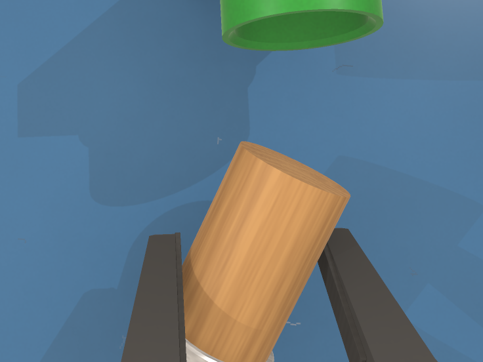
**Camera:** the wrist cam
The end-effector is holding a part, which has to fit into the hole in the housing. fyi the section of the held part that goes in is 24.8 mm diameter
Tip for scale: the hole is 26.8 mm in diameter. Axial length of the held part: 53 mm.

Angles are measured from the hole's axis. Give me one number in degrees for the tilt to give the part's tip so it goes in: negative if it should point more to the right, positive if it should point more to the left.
+29°
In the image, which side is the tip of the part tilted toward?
Right
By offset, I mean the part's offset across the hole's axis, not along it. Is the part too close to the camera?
No.
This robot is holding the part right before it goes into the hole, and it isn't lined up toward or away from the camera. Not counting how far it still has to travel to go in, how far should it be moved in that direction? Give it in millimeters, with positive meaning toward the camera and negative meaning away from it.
+5.5 mm
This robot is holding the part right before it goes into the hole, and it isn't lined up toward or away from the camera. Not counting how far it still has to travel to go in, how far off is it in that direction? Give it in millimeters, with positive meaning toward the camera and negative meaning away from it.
-5.5 mm
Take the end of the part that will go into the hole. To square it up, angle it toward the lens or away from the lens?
Away from the lens
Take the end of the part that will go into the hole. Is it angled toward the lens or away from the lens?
Toward the lens
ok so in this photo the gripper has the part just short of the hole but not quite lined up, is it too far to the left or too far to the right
too far to the left
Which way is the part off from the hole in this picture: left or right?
left
